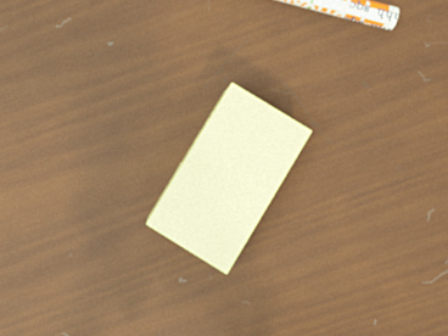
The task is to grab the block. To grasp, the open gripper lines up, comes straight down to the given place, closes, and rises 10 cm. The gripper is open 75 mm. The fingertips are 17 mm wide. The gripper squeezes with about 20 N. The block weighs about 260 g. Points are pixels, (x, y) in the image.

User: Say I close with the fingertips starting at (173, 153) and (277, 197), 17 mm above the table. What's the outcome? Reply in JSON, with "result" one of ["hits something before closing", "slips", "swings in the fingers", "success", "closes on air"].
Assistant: {"result": "success"}
